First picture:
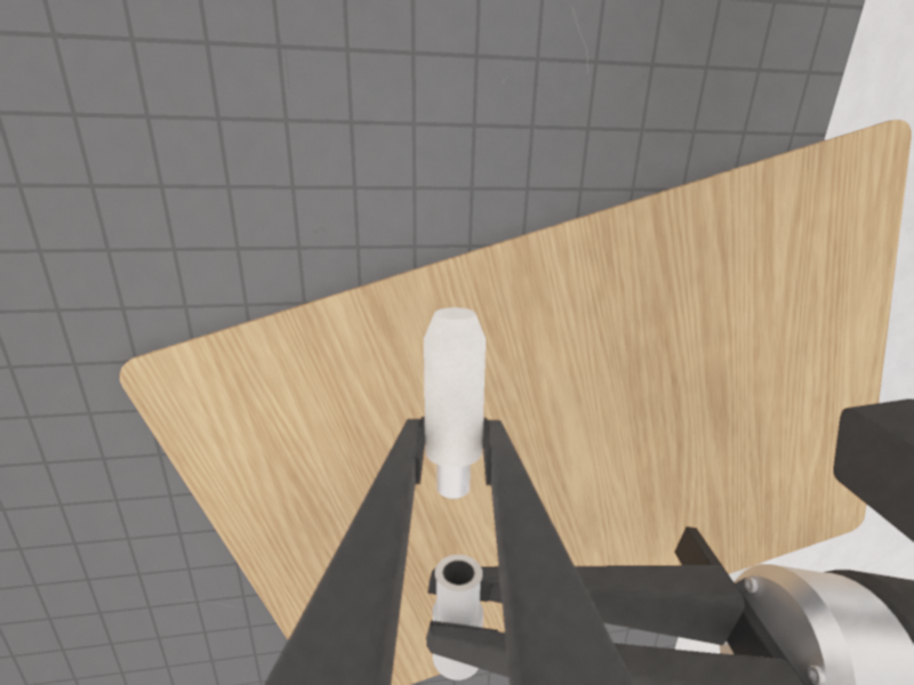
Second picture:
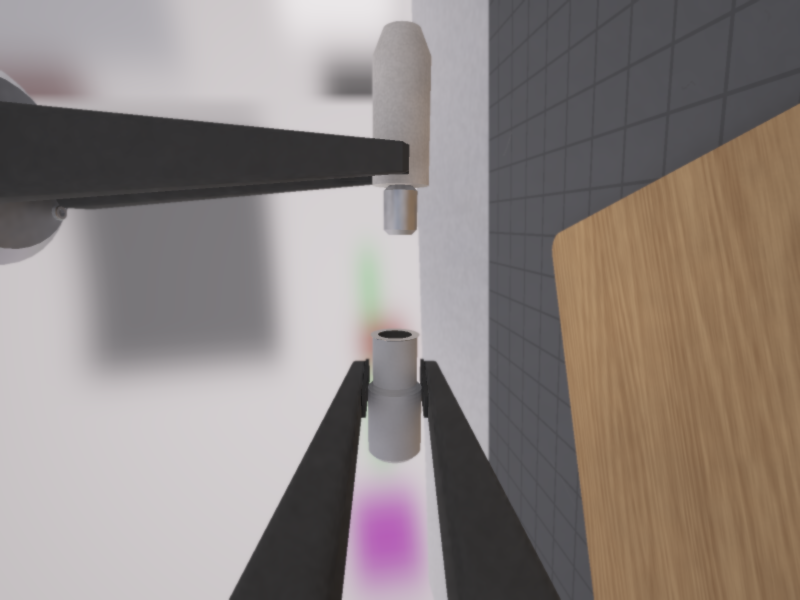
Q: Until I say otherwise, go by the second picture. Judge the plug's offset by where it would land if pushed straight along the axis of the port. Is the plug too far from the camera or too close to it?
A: Too far from the camera, by 1.9 mm.
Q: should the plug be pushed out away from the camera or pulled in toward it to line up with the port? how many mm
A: pulled in toward the camera, 1.9 mm
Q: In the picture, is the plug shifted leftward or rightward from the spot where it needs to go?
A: It's shifted rightward.
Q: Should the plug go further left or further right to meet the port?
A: left
